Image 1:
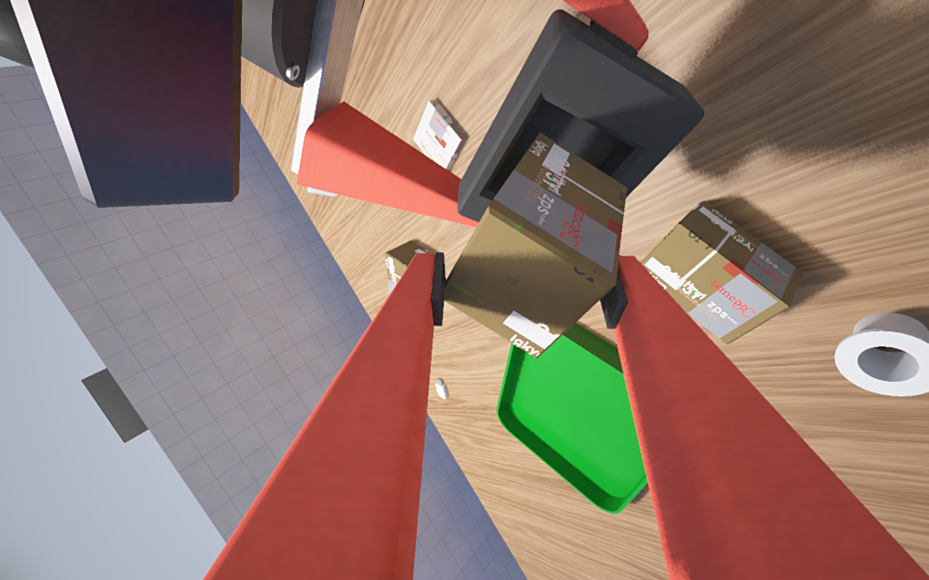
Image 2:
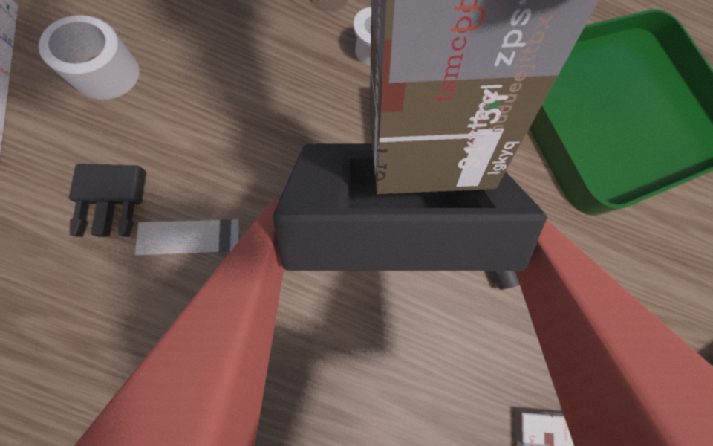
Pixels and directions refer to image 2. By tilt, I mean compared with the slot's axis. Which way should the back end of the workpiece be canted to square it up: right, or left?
It should be canted left.

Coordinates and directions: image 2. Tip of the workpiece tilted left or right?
Left

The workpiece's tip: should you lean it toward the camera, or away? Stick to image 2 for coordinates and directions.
toward

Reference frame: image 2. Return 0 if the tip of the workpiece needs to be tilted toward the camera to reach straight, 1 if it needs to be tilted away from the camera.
0

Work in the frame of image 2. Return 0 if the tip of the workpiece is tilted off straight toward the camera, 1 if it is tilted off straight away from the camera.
1

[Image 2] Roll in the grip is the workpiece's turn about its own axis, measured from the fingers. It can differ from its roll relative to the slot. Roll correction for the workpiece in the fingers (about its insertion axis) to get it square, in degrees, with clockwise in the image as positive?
-25°

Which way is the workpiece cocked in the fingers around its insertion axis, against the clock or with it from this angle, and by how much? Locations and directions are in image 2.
With the clock, 25°

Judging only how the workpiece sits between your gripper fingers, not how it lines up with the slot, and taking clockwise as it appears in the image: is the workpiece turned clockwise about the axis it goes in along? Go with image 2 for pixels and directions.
Yes

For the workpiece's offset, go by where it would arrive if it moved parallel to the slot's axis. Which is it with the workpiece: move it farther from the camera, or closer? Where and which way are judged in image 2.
Move it closer to the camera, 3 mm.

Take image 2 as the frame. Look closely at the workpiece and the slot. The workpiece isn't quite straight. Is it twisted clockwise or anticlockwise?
anticlockwise

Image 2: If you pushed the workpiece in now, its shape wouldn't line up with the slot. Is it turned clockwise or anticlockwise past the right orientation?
It's turned anticlockwise past it.

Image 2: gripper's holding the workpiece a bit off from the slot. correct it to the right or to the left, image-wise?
to the left

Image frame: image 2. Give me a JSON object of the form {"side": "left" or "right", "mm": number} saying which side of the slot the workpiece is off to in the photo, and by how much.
{"side": "right", "mm": 5}
